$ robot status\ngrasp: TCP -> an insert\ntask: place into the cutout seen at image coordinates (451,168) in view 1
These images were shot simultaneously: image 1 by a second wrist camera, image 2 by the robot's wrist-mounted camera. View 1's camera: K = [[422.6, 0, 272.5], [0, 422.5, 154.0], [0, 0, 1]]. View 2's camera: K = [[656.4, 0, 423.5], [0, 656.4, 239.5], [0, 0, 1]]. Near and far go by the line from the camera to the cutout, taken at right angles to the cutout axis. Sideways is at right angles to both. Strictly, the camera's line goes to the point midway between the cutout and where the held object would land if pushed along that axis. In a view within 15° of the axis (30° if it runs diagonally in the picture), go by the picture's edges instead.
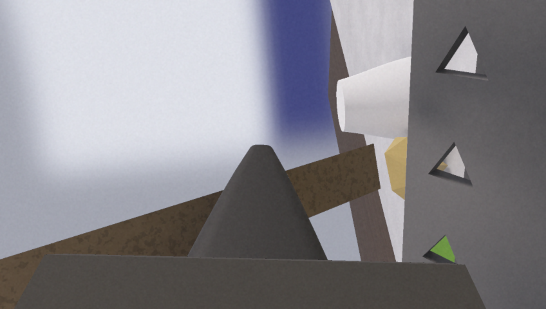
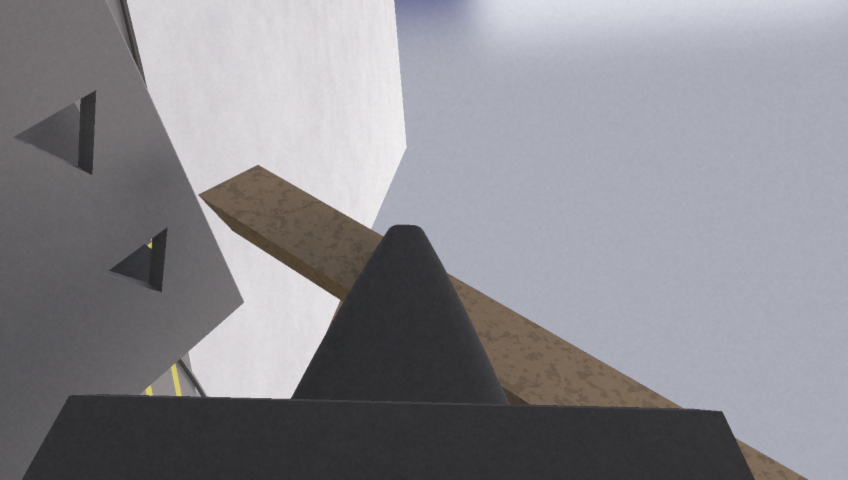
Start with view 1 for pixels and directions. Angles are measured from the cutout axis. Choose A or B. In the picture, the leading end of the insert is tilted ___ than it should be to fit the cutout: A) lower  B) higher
A
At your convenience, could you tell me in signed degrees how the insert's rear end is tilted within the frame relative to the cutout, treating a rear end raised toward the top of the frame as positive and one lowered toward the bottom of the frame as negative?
+5.2°
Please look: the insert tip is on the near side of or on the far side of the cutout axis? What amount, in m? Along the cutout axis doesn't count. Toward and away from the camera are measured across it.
0.0013 m to the far side
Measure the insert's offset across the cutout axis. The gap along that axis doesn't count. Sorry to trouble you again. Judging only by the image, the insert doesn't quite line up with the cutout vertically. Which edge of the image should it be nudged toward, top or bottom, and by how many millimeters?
Bottom, 11.9 mm
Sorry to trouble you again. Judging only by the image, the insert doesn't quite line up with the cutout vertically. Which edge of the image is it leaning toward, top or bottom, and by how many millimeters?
Top, 11.9 mm
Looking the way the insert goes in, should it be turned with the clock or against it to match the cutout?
Against it
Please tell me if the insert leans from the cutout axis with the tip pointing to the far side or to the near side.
Far side
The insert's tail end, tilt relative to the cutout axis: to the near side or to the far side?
Near side
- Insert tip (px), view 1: (367, 165)
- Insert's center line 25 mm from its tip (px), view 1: (294, 191)
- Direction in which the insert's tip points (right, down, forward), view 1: [0.80, -0.22, 0.56]
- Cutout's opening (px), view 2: (68, 134)
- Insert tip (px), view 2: (230, 197)
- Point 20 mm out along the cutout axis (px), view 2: (140, 176)
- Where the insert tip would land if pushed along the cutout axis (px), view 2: (134, 144)
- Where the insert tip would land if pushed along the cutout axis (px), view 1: (426, 135)
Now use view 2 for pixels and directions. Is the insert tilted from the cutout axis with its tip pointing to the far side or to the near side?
Near side
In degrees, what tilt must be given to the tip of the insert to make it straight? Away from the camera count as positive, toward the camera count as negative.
+5.8°
